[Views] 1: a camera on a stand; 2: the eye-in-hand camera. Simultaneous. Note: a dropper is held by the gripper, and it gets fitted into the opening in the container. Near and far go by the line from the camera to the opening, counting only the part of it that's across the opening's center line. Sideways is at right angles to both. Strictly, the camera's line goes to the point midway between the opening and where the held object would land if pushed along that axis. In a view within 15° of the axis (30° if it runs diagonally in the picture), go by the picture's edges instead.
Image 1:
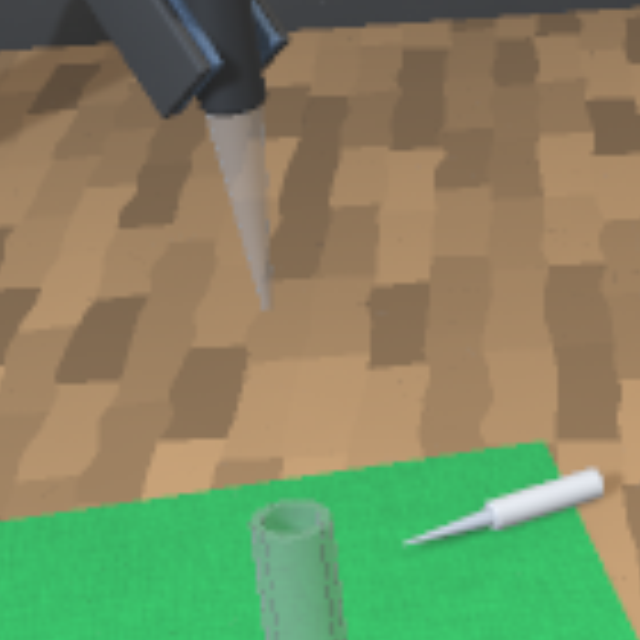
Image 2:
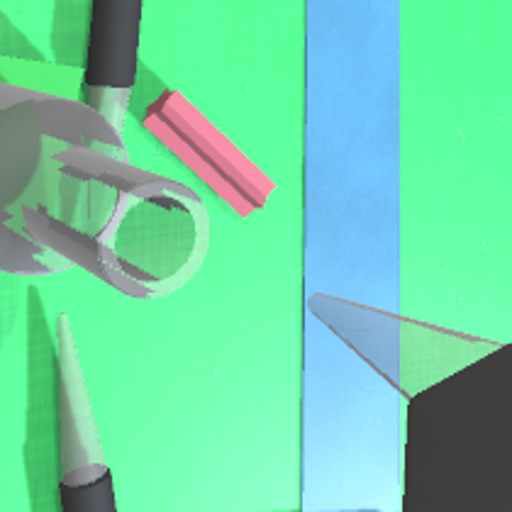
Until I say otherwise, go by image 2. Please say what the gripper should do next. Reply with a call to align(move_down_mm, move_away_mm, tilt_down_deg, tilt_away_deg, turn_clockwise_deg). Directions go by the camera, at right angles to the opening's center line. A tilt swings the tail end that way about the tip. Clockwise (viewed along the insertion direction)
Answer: align(1.3, -0.9, -2, 0, 0)
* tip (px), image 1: [267, 307]
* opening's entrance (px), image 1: [290, 518]
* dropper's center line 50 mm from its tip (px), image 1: [228, 77]
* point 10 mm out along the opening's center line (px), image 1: [285, 479]
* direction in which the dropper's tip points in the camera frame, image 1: [0.11, 0.87, 0.48]
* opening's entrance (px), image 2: [156, 238]
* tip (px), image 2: [315, 302]
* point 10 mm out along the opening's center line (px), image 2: [179, 250]
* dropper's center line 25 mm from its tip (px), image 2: [423, 362]
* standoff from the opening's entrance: 51.5 mm
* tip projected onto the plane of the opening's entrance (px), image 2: [164, 233]
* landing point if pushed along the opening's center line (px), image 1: [294, 521]
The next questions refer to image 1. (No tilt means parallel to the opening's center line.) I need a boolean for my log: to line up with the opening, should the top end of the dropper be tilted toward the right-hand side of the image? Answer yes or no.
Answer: yes
